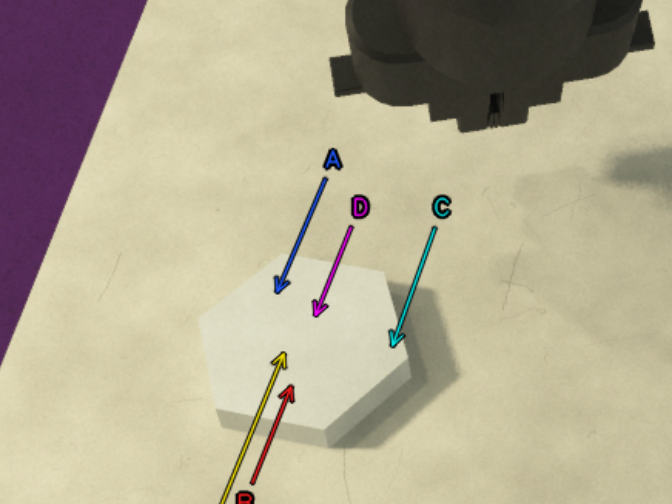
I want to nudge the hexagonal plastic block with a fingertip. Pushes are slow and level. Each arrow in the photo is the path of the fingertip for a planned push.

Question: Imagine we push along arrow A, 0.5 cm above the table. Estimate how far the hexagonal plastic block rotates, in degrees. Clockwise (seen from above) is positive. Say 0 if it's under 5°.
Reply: -18
